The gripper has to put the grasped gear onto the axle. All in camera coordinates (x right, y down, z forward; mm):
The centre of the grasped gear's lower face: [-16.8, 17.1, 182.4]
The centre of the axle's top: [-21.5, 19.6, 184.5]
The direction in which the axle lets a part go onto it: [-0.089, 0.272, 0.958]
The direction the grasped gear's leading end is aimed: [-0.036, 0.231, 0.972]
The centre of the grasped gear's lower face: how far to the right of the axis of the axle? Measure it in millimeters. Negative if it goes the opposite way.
4
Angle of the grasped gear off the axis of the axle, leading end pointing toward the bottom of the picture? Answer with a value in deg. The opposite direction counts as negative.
-3
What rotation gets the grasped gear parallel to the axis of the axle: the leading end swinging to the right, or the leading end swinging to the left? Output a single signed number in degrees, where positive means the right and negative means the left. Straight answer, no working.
-3
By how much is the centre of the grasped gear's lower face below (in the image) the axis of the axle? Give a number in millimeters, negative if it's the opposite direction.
-2
